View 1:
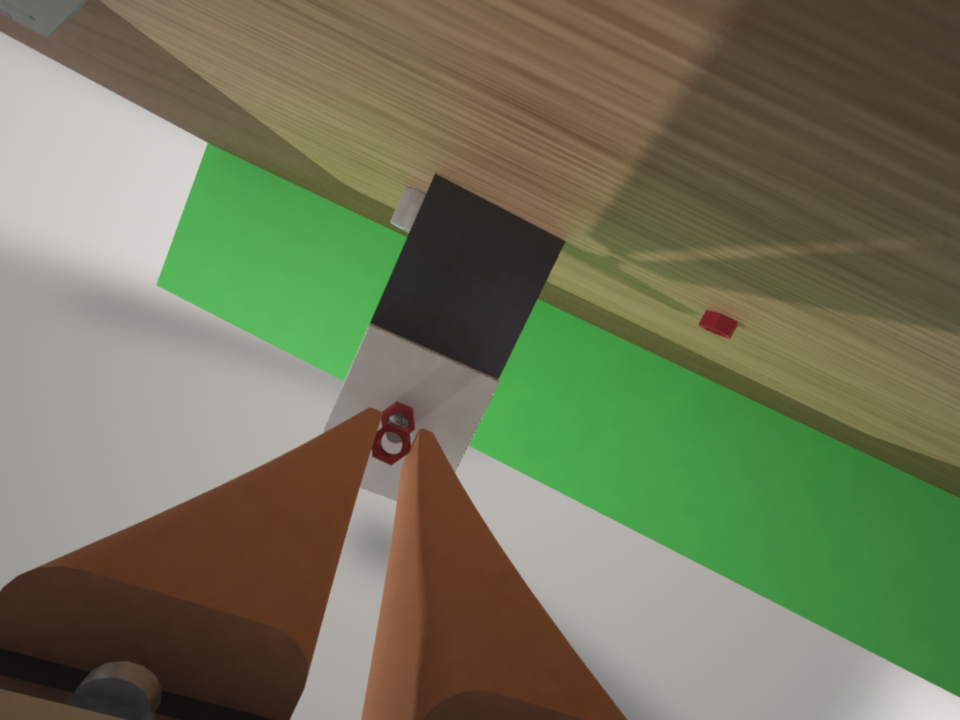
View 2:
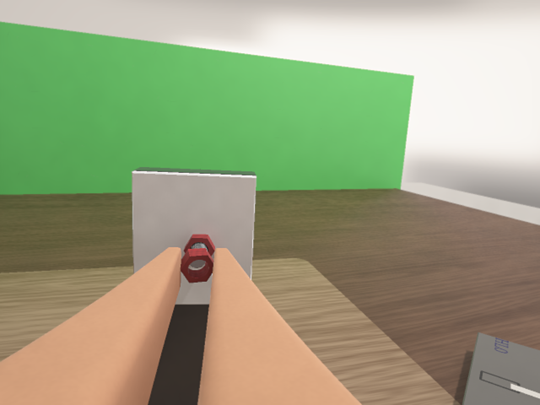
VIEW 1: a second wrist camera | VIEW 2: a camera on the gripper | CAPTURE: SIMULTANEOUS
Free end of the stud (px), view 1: [395, 434]
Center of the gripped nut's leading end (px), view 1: [393, 441]
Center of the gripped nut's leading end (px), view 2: [196, 261]
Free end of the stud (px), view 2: [197, 260]
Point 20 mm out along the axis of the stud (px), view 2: [191, 285]
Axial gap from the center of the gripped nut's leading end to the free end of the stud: 3.4 mm
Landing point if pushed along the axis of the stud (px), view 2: [197, 257]
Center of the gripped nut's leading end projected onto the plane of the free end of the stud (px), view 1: [394, 437]
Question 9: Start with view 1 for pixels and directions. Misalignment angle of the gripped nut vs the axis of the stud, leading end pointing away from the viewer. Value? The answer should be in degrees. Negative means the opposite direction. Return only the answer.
12
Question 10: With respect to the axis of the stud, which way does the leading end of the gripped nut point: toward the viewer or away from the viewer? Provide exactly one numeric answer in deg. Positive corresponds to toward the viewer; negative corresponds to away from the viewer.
-12
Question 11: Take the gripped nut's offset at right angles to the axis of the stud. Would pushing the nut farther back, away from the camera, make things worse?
Yes
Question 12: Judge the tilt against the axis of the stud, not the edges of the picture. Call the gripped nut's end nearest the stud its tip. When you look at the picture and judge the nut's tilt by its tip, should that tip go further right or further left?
The tip should go further left.
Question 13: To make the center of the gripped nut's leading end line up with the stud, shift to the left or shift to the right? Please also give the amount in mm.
Right, 0.2 mm
